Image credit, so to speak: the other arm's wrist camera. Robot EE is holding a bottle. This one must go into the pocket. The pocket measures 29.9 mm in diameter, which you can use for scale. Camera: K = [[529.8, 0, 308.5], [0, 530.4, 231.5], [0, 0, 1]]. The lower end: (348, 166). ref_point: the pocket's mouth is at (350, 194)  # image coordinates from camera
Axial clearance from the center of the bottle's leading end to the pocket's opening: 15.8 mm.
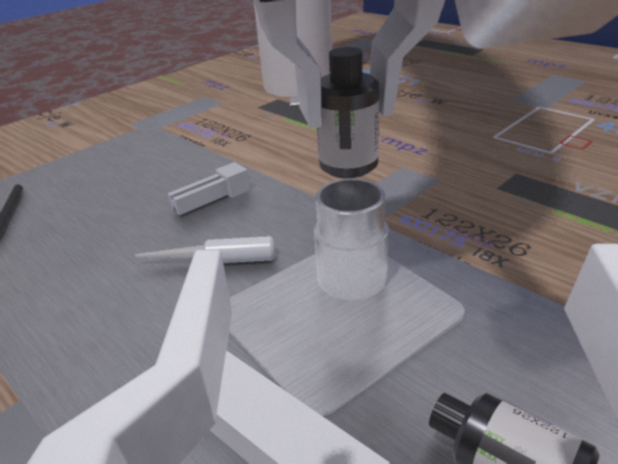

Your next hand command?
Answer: It's lined up and straight, so slide it straight in.
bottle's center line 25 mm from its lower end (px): (347, 115)
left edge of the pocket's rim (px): (319, 195)
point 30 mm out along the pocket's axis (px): (348, 138)
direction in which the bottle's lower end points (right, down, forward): [0.07, 0.82, 0.56]
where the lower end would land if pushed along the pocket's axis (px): (349, 195)
